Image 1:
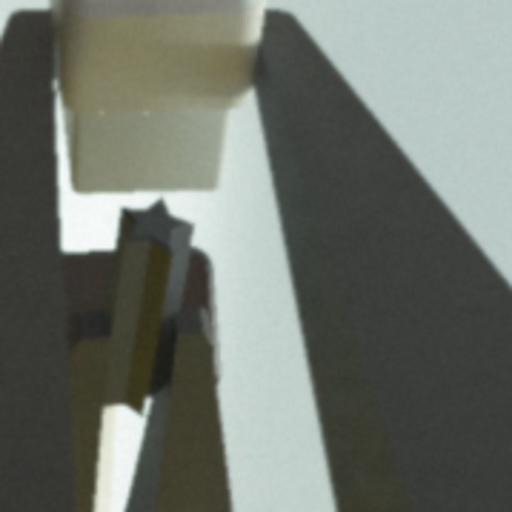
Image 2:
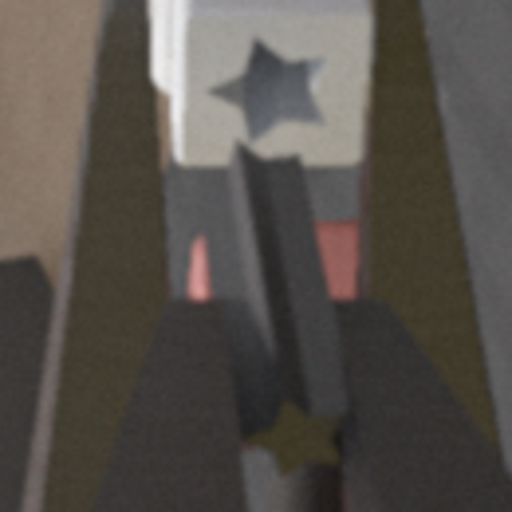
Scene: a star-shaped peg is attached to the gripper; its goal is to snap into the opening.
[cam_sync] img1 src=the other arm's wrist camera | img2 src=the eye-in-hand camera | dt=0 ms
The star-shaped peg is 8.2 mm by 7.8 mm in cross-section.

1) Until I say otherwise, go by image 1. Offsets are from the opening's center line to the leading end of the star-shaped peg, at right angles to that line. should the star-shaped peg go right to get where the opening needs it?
no
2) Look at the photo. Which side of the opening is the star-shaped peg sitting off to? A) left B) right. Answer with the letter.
B
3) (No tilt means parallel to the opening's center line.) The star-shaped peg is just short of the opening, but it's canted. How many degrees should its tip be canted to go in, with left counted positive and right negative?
+3°
